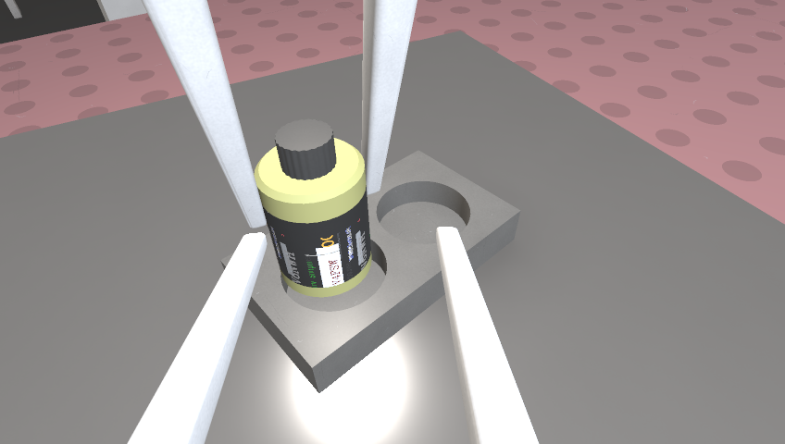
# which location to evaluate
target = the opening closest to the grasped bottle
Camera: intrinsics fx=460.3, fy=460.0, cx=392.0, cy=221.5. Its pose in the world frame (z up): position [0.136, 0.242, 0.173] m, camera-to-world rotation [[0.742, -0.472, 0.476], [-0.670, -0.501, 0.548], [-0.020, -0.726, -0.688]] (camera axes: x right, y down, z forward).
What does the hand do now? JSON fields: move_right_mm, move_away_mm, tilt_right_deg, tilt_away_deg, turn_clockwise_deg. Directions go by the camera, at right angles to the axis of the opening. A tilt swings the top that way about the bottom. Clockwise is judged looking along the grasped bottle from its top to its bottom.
{"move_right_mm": 2.8, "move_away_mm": -1.7, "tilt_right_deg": 0, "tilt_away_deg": 0, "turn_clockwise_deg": 0}
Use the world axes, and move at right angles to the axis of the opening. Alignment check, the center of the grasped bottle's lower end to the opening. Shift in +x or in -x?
+x
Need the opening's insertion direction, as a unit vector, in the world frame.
[0.00, 0.00, -1.00]
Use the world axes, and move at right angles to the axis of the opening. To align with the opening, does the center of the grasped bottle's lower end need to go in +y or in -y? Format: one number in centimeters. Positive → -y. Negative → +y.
0.3
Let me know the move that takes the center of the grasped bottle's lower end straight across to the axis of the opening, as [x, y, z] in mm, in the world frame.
[1.6, -2.8, 0.0]
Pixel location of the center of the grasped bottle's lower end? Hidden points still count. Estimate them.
[326, 263]
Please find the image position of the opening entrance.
[334, 267]
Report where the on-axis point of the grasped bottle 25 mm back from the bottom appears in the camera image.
[319, 222]
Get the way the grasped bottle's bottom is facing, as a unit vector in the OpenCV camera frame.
[0.02, 0.73, 0.69]
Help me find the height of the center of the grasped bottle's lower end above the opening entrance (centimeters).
0.2
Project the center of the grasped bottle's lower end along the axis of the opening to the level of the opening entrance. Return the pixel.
[327, 266]
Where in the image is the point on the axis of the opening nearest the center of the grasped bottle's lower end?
[333, 265]
